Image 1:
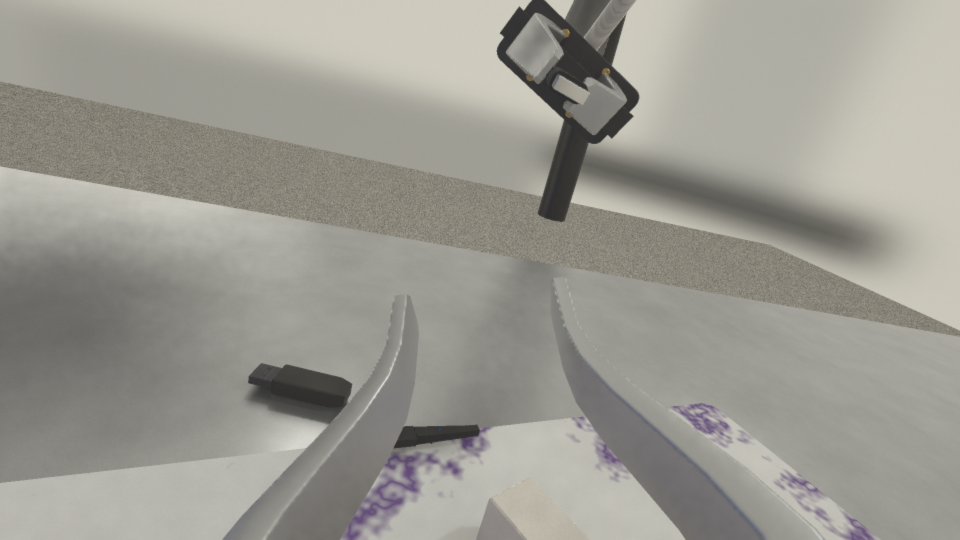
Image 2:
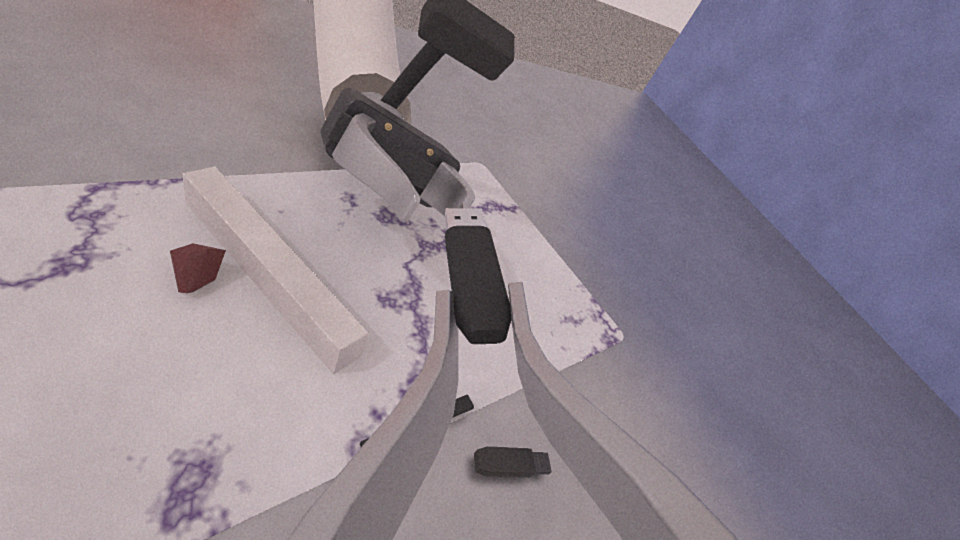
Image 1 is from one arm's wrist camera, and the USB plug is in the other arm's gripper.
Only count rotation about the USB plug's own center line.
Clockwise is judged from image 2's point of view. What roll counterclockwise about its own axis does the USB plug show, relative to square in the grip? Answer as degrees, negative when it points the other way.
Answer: -12
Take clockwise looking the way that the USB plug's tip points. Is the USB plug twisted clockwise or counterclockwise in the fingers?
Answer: clockwise
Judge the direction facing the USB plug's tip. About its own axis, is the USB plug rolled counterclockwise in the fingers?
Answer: yes
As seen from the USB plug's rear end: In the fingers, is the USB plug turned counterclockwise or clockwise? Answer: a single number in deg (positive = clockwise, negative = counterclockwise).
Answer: 12
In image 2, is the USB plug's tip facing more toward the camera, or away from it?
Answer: away
